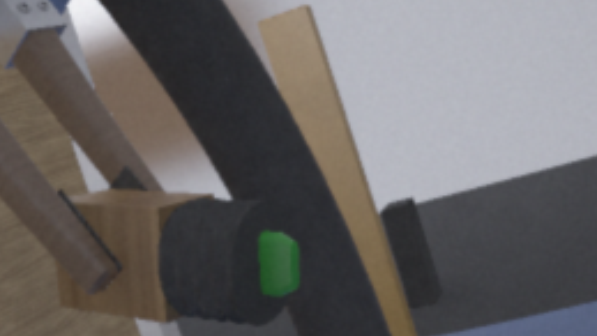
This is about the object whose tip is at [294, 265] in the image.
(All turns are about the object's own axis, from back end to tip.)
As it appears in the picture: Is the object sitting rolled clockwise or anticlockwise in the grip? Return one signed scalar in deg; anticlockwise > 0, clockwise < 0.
-6.5

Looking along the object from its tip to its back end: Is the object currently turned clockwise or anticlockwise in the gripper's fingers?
clockwise

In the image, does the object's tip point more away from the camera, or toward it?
toward
